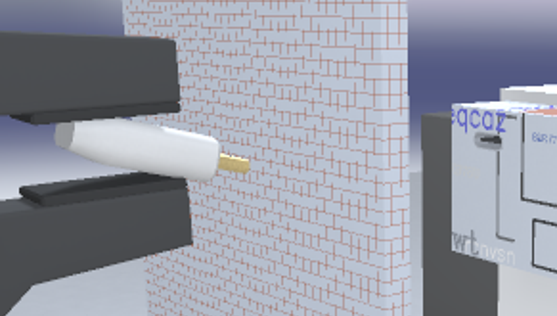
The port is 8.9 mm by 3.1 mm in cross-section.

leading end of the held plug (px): [238, 164]
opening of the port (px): [488, 141]
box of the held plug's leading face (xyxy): [226, 155, 251, 174]
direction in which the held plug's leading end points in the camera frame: [0.70, 0.08, 0.71]
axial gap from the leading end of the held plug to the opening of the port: 58.8 mm
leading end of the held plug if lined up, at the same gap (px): [238, 166]
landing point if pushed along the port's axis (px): [488, 140]
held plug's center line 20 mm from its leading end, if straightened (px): [128, 175]

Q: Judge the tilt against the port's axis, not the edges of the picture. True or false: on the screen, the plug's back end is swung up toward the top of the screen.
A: True

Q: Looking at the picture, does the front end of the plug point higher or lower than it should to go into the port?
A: lower

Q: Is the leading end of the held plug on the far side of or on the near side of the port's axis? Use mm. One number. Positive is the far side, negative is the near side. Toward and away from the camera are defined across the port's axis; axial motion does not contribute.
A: 0.0

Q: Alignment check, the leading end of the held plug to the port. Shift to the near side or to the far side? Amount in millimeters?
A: 0.0 mm

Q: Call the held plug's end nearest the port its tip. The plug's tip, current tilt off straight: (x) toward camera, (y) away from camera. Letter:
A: y

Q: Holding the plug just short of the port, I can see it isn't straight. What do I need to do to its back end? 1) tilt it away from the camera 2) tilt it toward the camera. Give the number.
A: 1
